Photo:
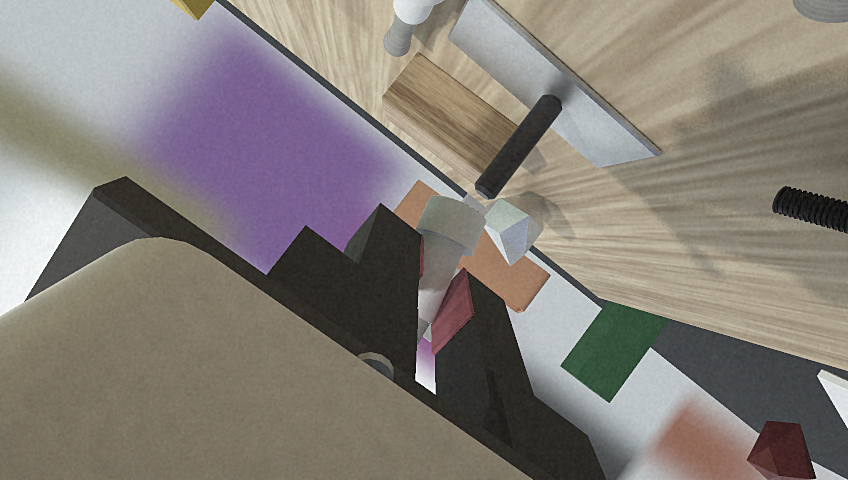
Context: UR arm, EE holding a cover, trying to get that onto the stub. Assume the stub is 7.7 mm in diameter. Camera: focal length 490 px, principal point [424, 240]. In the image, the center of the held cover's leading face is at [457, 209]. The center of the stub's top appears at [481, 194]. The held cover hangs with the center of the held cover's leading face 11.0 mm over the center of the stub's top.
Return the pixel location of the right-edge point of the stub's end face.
[488, 199]

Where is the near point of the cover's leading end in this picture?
[462, 201]

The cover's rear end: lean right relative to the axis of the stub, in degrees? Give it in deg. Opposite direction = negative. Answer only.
+13

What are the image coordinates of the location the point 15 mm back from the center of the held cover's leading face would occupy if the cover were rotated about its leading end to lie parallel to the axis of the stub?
[422, 255]

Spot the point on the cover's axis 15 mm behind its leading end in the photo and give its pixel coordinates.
[434, 262]

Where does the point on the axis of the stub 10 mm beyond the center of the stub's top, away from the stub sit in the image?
[461, 220]

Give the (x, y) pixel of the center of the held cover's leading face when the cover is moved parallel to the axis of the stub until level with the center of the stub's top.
[483, 176]

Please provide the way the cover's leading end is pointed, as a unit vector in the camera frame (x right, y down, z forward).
[0.40, -0.89, 0.19]

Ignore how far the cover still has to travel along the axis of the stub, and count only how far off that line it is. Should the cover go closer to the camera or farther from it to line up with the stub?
Farther

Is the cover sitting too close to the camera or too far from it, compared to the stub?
Too close

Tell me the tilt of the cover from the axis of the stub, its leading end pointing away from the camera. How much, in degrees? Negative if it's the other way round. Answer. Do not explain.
+8

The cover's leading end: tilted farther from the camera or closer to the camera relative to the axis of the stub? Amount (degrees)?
8 deg farther
